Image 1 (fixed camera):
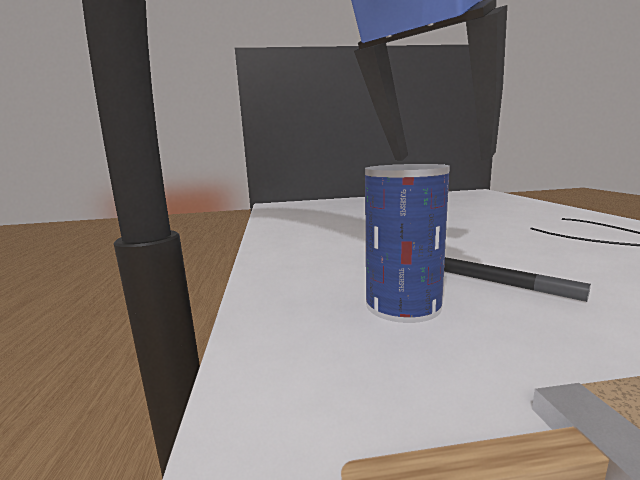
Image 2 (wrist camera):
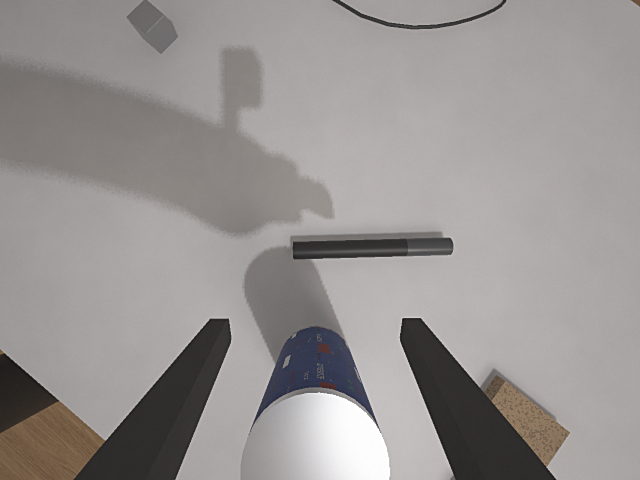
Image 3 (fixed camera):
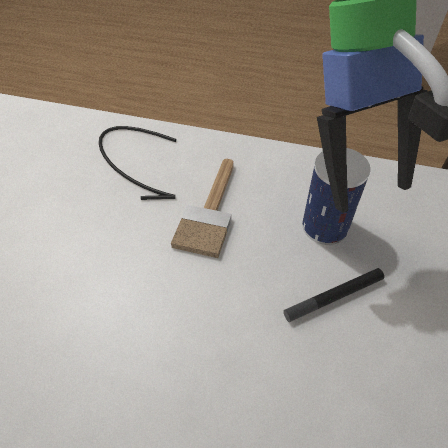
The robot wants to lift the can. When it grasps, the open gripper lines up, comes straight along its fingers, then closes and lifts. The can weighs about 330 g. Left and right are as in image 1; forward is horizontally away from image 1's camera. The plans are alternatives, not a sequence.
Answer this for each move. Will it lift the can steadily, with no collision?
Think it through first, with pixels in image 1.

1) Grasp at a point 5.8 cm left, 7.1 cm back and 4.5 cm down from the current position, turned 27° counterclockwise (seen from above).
Open fingertips: (345, 224) and (446, 226)
Their height above the table: 8.0 cm
Way in: clear.
The fingers overlap it by 2.3 cm from their tips.
They meet a corner or a slope.
That's too steep for friction to hold.
Answer: No

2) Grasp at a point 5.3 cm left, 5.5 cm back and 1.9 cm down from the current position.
Open fingertips: (358, 185) and (442, 190)
Their height above the table: 10.7 cm
Way in: clear.
The fingers overlap it by 2.0 cm from their tips.
Width at the pads: 6.2 cm
Once gripped, the pads press on it about 15° from head-on.
Weight: about 330 g
Center of mass: (404, 239)
The pads can hold that.
Answer: Yes

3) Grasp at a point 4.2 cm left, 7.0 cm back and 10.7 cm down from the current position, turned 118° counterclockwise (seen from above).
Open fingertips: (410, 319) and (413, 280)
Their height above the table: 1.9 cm
Way in: a finger hits the can at (441, 215).
Answer: No

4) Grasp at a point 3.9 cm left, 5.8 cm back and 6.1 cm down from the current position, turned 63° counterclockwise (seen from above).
Open fingertips: (371, 245) and (452, 233)
Their height above the table: 6.5 cm
Way in: clear.
The fingers overlap it by 5.9 cm from their tips.
Width at the pads: 6.3 cm
Once gripped, the pads press on it about 15° from head-on.
Weight: about 330 g
Center of mass: (404, 239)
The pads can hold that.
Answer: Yes

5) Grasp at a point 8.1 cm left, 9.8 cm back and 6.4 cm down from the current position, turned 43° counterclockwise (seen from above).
Open fingertips: (314, 263) and (422, 259)
Their height above the table: 6.1 cm
Way in: clear.
Between the pads: nothing. They close 1.7 cm to the side of it.
Answer: No

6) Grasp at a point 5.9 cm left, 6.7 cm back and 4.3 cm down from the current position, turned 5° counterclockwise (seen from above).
Open fingertips: (350, 217) and (439, 227)
Their height above the table: 8.2 cm
Way in: clear.
The fingers overlap it by 2.6 cm from their tips.
They meet a corner or a slope.
That's too steep for friction to hold.
Answer: No
